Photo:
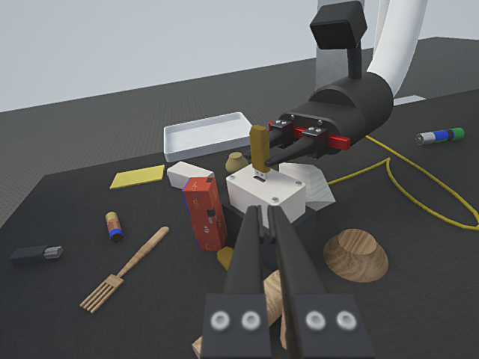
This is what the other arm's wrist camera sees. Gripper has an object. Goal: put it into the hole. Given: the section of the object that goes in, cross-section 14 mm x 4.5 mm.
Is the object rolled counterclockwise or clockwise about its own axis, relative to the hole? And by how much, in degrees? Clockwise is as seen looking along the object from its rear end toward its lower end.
Unclear from this view: probably between 13.0° clockwise and 17.0° counterclockwise. A closer look or another angle would help.

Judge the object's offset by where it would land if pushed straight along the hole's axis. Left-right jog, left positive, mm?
2 mm

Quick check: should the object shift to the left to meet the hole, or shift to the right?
It should shift to the left.

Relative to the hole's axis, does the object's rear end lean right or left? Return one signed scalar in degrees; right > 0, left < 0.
+1.3

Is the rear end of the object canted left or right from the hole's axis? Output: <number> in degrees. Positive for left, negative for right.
-1.3

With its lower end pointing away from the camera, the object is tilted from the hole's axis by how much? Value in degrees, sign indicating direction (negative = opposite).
+1.8

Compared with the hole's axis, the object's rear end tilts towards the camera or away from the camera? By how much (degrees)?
1.8° towards
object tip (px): (261, 176)
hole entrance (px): (259, 178)
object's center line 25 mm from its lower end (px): (260, 153)
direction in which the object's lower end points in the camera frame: [0.10, 0.82, 0.56]
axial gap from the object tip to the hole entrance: 2 mm
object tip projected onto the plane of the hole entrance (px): (261, 177)
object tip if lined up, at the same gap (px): (259, 177)
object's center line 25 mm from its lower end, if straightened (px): (259, 153)
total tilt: 2.2°
